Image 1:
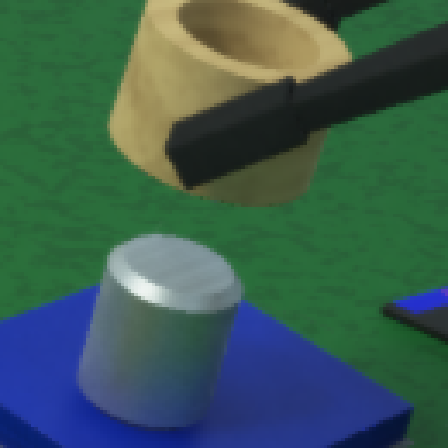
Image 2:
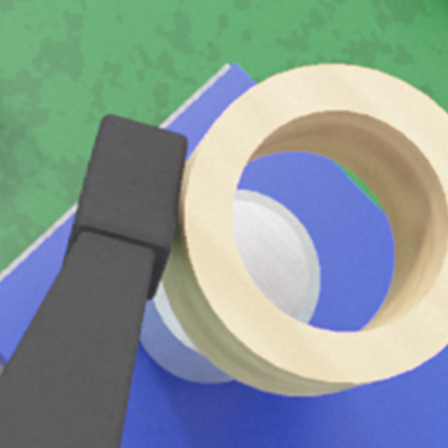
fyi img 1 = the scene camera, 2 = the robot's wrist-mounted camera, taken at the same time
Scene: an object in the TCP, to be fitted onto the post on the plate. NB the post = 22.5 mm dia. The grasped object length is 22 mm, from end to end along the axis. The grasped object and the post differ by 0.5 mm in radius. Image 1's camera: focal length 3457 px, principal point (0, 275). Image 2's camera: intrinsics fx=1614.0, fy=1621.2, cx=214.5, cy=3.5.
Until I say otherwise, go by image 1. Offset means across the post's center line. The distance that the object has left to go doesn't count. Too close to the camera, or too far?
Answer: Too far.
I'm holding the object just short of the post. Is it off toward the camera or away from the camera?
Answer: It's off away from the camera.
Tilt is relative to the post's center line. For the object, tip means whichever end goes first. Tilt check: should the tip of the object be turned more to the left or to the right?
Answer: right
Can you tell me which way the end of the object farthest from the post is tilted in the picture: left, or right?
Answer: Right
